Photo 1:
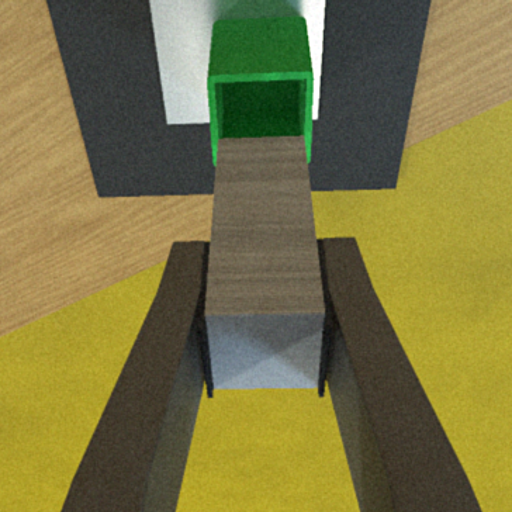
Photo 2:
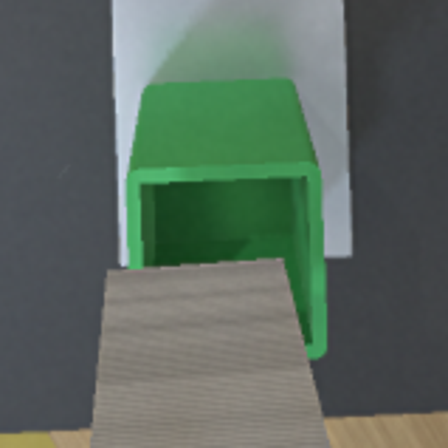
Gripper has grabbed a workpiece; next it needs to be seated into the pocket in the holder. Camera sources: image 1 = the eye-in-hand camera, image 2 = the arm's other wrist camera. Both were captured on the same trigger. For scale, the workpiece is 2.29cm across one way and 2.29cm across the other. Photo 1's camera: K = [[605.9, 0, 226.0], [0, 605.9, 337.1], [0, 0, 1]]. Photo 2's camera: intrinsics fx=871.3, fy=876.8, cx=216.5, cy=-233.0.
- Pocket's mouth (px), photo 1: (260, 123)
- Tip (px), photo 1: (261, 174)
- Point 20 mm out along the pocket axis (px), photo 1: (261, 162)
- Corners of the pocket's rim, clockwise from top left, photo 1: (214, 82), (306, 78), (303, 159), (220, 162)
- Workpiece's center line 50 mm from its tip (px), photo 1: (263, 297)
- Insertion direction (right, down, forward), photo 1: [0.03, -0.76, 0.64]
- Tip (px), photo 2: (198, 351)
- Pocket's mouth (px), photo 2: (226, 264)
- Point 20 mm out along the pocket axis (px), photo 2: (231, 351)
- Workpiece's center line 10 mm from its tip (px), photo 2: (202, 407)
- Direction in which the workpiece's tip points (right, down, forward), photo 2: [-0.07, 0.00, 1.00]
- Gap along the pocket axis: 19.7 mm
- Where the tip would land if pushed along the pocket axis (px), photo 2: (198, 265)
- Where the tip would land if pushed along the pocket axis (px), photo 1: (261, 136)
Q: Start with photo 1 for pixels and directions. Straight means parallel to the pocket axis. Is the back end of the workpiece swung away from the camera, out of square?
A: No
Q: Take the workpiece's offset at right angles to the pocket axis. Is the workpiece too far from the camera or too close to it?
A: Too far from the camera, by 4.3 mm.
